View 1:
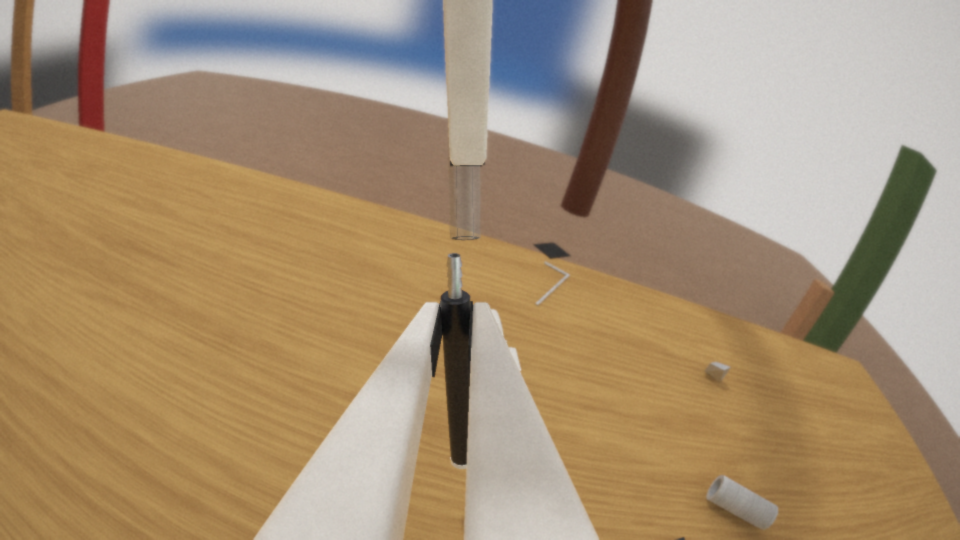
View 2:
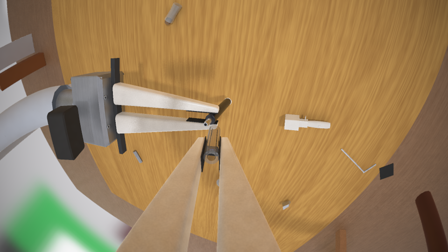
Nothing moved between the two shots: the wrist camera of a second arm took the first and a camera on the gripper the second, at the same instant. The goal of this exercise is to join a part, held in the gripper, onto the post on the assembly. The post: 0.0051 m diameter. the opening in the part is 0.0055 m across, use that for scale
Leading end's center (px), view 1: [465, 238]
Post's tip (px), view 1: [454, 255]
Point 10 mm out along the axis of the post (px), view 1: [453, 225]
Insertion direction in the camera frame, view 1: [0.00, 0.90, 0.43]
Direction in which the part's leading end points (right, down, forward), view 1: [0.01, 0.98, 0.22]
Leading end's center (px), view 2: [214, 130]
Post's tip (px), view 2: [205, 124]
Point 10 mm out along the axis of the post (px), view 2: [201, 128]
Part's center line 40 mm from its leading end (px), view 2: [212, 151]
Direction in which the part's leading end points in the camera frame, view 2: [0.00, -0.34, 0.94]
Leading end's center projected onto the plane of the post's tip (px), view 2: [215, 129]
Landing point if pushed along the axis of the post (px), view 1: [465, 244]
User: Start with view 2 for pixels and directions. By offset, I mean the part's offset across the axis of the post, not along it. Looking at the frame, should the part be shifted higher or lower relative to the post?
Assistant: Higher
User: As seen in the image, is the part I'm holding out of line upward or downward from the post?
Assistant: downward
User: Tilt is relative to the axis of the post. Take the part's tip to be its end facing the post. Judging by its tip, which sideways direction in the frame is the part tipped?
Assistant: Left
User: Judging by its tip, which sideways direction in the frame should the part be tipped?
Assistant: Right
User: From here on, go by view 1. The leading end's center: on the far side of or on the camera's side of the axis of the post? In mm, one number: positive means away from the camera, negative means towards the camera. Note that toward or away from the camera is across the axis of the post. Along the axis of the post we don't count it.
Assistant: 9.2
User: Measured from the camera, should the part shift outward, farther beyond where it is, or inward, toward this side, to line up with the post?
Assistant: Inward
